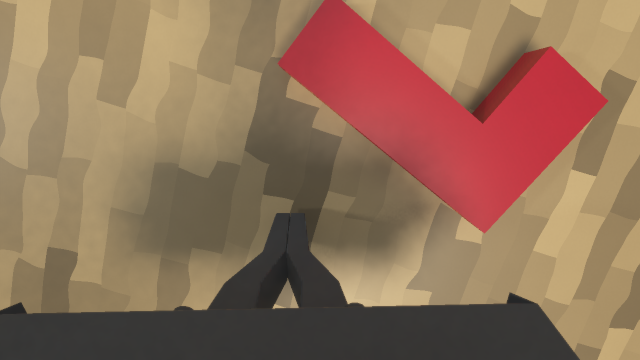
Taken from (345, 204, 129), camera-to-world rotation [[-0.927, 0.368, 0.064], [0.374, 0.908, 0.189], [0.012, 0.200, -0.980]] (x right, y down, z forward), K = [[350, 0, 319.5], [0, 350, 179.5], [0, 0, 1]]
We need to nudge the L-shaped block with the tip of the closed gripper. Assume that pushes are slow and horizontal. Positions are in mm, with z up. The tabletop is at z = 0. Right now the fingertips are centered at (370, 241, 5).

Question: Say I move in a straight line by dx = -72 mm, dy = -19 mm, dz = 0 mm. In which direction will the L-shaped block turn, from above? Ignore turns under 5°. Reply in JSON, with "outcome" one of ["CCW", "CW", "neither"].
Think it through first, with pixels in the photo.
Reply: The push goes from (291, 226) to (460, 105).
In the photo, it goes mostly right.
The center of mass is at (439, 118).
The push's line passes through the center of mass.
Pushing right, through the center of mass, slides it with almost no turn.
Answer: {"outcome": "neither"}

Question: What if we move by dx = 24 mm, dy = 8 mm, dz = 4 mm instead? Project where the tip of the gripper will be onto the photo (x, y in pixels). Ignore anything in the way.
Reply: (237, 272)
